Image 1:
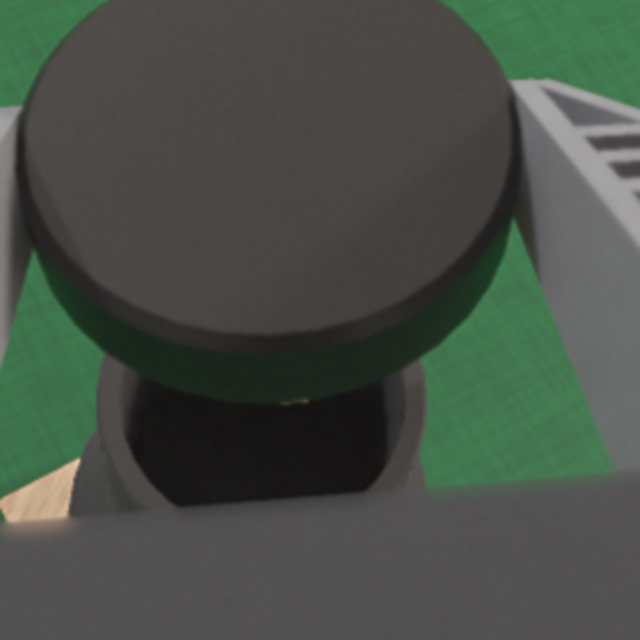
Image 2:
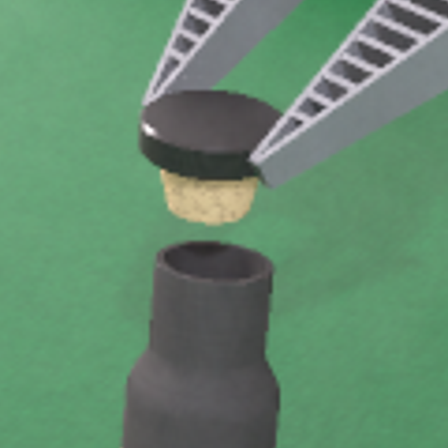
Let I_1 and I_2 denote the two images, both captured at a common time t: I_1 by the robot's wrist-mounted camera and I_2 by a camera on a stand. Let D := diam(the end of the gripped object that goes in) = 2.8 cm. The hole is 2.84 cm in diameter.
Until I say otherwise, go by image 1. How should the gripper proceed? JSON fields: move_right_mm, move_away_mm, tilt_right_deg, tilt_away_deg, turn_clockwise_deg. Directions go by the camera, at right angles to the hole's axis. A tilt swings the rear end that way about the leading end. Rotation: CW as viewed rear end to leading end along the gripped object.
{"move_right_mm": -0.5, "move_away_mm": -3.2, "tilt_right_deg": 5, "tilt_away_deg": -5, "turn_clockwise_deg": 0}
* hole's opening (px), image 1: x=264, y=392
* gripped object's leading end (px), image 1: x=281, y=293
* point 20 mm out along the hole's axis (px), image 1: x=274, y=308
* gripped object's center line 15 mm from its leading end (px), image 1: x=275, y=199
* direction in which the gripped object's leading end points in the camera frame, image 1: [-0.05, 0.60, 0.80]
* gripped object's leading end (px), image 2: x=208, y=204
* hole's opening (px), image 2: x=214, y=261
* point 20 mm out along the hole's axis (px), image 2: x=220, y=191
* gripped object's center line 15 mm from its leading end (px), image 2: x=211, y=153
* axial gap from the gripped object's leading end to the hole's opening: 16 mm
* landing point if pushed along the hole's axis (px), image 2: x=204, y=262
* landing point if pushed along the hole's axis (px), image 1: x=273, y=363
